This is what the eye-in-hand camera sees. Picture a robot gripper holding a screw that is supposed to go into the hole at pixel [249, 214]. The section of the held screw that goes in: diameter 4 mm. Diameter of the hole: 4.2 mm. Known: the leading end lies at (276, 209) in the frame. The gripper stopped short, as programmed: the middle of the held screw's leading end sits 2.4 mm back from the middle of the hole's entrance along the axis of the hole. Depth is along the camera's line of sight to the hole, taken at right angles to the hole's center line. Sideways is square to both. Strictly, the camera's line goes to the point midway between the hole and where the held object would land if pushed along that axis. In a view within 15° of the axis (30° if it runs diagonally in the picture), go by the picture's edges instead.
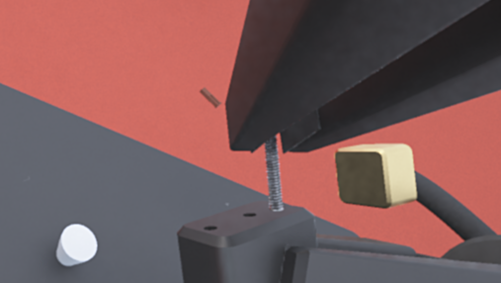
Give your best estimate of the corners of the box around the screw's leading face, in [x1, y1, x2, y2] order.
[269, 207, 283, 211]
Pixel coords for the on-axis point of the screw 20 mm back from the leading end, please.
(271, 146)
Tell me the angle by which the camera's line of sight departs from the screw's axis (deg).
70°
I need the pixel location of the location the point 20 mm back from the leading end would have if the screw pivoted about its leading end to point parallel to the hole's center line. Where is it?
(268, 145)
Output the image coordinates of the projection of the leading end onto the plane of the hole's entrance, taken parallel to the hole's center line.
(277, 216)
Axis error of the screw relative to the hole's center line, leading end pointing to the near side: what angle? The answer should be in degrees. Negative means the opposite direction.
-4
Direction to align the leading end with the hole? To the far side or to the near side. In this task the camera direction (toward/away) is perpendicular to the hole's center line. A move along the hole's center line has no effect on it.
Far side
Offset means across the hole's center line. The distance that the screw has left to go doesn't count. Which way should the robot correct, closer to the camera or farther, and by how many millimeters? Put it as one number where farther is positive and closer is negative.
+3.1 mm
